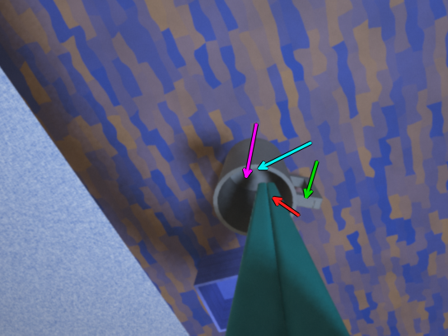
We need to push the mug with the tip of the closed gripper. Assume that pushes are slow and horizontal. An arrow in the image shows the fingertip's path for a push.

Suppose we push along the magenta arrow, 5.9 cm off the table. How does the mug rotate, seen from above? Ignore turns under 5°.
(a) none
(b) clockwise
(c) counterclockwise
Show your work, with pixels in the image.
The push goes from (256, 124) to (246, 176).
In the image, it goes mostly down.
The center of mass is at (260, 179). Projected to the push's height, it's at (261, 193).
The push's line passes left of the center of mass.
Pushing down, left of the center of mass, turns it counterclockwise.
Answer: c
